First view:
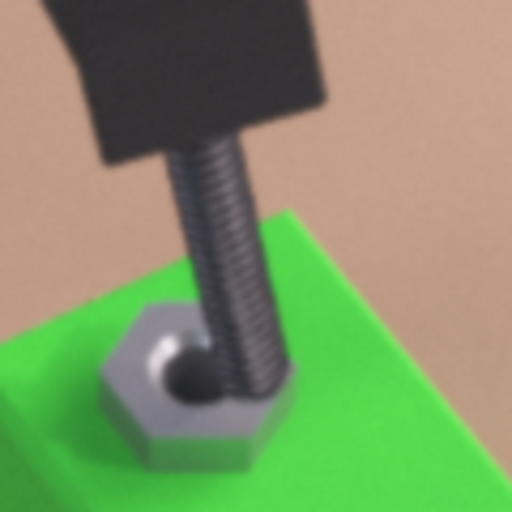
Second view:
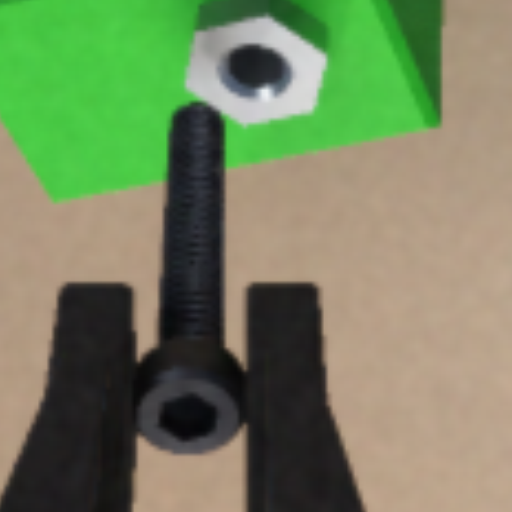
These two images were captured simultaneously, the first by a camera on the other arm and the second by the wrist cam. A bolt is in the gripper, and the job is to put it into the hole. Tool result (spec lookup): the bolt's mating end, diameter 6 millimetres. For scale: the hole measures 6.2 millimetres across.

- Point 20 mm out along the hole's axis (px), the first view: (208, 194)
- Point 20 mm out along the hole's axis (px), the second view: (235, 216)
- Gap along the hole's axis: 4.8 mm
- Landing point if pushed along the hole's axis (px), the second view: (202, 92)
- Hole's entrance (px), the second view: (254, 72)

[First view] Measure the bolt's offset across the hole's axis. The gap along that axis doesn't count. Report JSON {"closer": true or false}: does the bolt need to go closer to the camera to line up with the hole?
{"closer": false}

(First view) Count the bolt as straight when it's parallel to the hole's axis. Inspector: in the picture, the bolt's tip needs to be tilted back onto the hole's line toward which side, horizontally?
Left
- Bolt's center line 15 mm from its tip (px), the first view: (223, 239)
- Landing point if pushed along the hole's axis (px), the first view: (253, 417)
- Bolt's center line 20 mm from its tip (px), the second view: (193, 244)
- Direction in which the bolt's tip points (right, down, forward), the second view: [0.00, -0.44, 0.90]
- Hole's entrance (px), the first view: (198, 368)
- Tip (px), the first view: (256, 378)
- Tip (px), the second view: (197, 123)

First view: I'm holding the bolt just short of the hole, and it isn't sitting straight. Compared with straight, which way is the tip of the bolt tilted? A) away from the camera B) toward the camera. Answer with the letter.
B

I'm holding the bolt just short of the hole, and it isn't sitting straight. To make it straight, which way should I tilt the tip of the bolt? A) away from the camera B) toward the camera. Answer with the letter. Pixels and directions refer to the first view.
A
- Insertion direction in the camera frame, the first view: [0.02, 0.46, 0.89]
